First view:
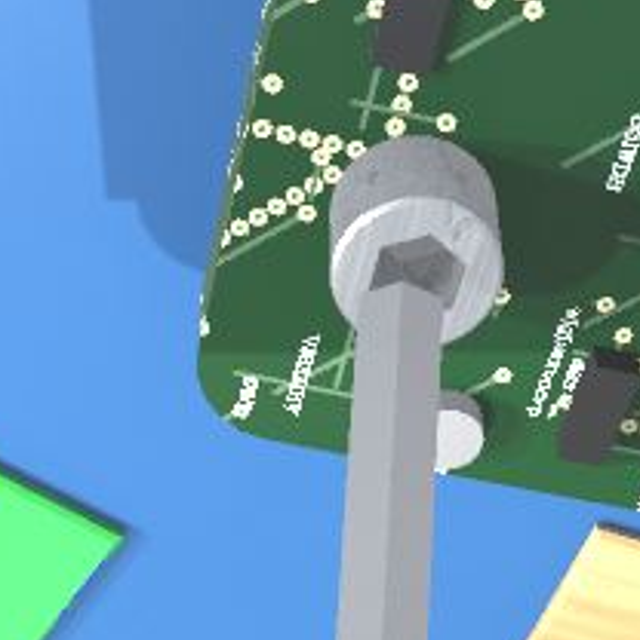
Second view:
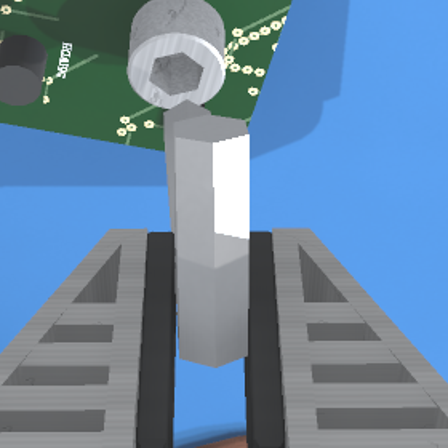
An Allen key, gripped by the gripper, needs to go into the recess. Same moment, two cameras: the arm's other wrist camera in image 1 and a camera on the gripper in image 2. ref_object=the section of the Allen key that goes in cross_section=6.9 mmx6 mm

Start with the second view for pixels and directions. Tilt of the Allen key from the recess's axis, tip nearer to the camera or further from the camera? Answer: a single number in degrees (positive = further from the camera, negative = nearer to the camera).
22

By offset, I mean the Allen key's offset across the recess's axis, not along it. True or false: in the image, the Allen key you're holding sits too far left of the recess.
False

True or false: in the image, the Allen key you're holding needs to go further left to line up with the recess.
True

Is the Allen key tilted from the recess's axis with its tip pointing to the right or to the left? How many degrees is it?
left, 3°

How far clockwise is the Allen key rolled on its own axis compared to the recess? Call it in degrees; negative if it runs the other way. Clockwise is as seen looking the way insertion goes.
-13

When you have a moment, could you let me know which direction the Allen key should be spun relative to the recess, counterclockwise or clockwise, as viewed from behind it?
Clockwise

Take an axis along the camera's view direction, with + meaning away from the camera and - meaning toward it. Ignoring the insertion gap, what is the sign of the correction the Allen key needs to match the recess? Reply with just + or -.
-

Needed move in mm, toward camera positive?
2.2 mm
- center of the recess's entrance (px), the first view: x=417, y=278
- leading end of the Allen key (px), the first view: x=400, y=306
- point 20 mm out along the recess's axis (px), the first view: x=428, y=440
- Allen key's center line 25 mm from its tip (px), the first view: x=383, y=618
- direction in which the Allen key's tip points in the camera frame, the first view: [0.06, -0.94, 0.35]
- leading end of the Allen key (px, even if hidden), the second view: x=187, y=123
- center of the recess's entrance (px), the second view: x=176, y=74
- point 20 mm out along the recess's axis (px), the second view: x=172, y=179
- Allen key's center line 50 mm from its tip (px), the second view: x=214, y=322
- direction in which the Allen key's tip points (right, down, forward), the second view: [-0.08, -0.29, 0.95]
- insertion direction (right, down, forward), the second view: [-0.02, -0.62, 0.79]
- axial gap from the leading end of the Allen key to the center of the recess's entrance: 7.3 mm
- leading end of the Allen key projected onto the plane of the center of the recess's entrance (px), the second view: x=187, y=87
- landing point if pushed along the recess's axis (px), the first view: x=397, y=251

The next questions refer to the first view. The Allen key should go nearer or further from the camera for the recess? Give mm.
Further, 2.4 mm.
